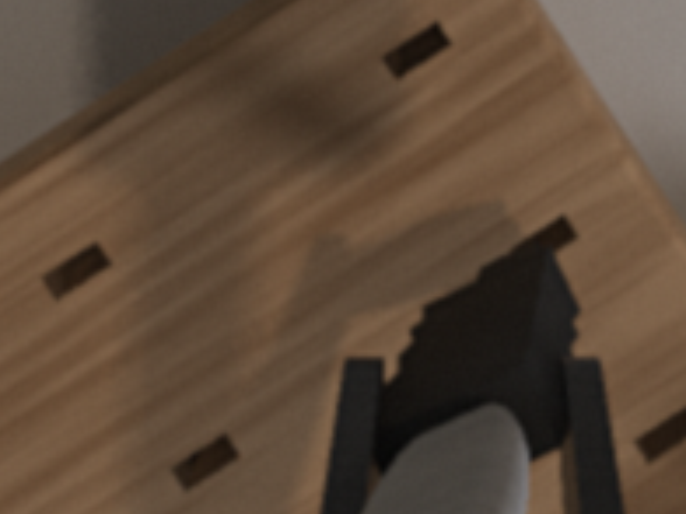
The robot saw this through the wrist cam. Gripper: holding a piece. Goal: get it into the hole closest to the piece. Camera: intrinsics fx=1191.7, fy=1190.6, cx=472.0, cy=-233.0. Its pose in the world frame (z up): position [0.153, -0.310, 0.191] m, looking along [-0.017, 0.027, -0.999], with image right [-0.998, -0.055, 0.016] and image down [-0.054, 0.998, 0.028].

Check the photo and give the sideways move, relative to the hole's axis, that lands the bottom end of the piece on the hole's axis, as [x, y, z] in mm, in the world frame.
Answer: [-4.3, 2.6, 0.0]
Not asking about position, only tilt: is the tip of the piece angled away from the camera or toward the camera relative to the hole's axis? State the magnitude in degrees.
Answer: Away, 10 deg
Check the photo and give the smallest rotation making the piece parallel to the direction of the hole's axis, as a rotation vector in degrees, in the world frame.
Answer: [-8, -8, 0]
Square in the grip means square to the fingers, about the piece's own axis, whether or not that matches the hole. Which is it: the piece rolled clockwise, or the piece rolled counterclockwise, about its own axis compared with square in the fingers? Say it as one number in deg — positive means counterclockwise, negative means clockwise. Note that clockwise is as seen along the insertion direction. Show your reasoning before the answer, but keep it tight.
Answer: Across its tip, its midline runs from (496, 267) to (534, 248)
Square in the fingers, that would run from (494, 257) to (536, 258)
So it's rolled about 26° counterclockwise
Final answer: 26
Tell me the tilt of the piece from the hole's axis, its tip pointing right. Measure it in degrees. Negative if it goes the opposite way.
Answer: 6
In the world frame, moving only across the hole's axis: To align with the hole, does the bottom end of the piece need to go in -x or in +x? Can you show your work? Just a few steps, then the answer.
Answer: Move right ≈ 3.7 mm, along [-0.98, -0.20, 0.00]
Move away from the camera ≈ 3.4 mm, along [-0.20, 0.98, 0.00]
x: 3.7 × -0.98 + 3.4 × -0.2 = -4.3 mm
Final answer: -x
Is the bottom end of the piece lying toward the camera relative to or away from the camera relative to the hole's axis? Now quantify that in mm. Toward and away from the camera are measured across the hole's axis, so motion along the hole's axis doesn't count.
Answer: Toward, 3.4 mm
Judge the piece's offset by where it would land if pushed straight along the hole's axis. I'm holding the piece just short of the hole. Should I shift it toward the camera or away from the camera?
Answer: I should shift it away from the camera.
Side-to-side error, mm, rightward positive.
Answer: -3.7 mm
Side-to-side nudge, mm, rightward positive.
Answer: 3.7 mm
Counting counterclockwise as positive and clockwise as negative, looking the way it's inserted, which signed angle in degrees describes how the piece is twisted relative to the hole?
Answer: -6°
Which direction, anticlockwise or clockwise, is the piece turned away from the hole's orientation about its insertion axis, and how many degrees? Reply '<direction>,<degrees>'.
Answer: clockwise,6
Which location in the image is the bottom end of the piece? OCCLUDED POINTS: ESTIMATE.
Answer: (515, 257)
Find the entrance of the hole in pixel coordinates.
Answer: (542, 244)
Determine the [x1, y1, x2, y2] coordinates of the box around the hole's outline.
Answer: [507, 214, 578, 273]
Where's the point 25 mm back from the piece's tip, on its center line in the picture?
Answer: (494, 328)
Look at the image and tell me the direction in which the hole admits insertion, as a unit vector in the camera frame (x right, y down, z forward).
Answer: [-0.02, -0.03, 1.00]
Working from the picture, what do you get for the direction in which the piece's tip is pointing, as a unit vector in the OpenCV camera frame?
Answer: [0.12, 0.12, 0.99]
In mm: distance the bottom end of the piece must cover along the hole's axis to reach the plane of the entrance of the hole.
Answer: 10.4 mm
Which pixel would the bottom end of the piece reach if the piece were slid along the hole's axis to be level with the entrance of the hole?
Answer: (511, 222)
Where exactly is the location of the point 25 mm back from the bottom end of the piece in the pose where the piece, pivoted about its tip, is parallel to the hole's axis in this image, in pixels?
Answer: (528, 367)
